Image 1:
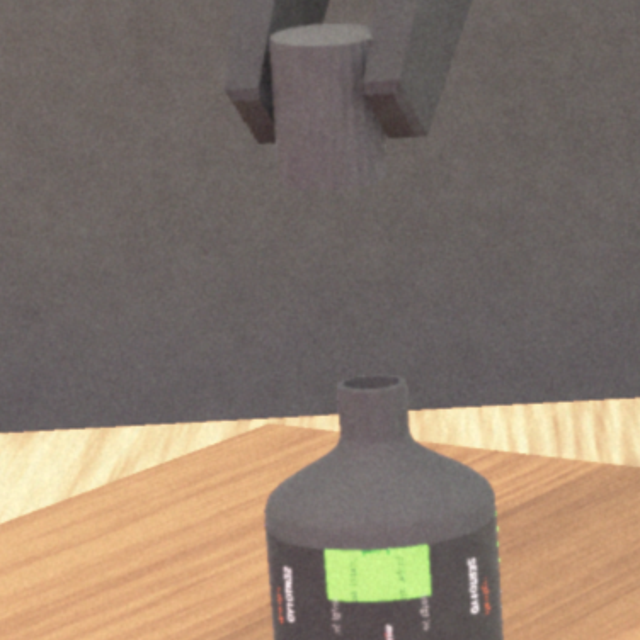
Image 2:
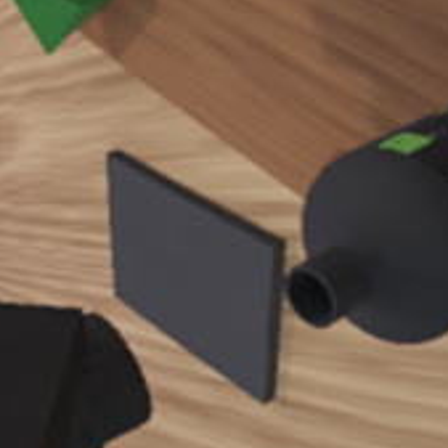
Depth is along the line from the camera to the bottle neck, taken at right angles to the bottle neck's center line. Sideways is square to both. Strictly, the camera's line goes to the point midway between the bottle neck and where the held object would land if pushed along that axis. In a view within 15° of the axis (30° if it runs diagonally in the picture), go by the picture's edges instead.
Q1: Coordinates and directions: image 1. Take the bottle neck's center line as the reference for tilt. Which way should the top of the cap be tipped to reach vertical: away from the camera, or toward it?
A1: away

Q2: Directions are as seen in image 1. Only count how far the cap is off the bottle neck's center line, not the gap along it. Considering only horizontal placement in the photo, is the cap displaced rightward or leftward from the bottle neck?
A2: It's displaced leftward.

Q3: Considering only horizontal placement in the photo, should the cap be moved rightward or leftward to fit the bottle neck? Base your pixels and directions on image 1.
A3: It should be moved rightward.

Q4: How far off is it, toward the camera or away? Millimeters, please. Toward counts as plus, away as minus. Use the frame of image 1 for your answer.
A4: +4.0 mm
